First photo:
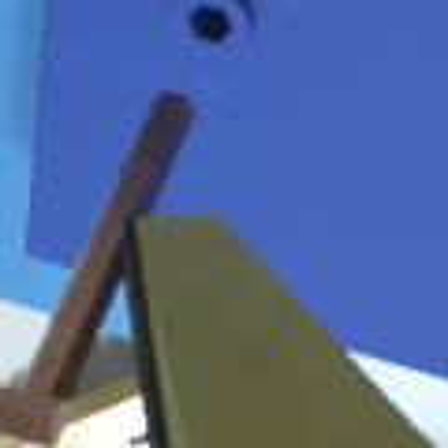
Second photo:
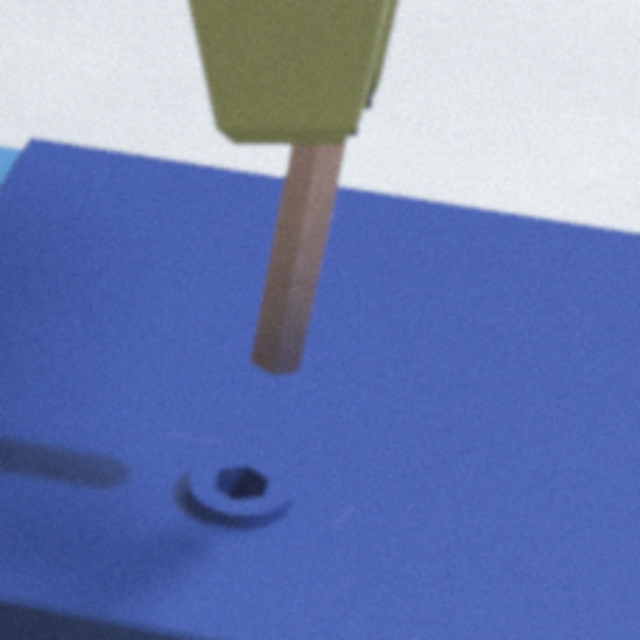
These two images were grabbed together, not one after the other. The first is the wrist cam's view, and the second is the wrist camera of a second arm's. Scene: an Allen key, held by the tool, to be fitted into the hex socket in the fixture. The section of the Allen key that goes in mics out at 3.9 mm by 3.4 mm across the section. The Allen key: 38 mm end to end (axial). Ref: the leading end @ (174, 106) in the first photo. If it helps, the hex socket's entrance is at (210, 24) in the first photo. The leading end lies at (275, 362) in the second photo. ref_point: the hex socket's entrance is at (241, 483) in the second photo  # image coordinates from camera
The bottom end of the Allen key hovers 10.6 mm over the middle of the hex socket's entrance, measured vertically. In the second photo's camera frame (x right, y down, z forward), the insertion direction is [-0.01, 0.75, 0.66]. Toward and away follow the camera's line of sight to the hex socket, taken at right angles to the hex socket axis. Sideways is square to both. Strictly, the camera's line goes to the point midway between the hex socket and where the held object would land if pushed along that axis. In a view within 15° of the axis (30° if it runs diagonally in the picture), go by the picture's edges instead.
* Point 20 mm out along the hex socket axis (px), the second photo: (263, 240)
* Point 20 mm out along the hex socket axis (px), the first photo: (141, 154)

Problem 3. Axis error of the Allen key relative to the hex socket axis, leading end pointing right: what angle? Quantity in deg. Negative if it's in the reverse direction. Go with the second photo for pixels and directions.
-5
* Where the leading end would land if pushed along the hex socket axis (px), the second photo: (263, 486)

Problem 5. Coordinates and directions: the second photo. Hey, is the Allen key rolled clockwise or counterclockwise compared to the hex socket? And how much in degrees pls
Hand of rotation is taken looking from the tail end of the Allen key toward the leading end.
Counterclockwise, 5 deg
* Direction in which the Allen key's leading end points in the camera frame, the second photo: [-0.09, 0.75, 0.66]
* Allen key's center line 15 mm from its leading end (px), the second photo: (314, 168)
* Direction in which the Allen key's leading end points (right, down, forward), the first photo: [0.29, -0.64, 0.71]
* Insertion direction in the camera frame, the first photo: [0.30, -0.58, 0.76]
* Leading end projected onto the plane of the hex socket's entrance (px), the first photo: (209, 39)

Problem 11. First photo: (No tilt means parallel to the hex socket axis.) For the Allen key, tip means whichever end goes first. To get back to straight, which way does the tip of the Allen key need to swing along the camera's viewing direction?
Away from the camera
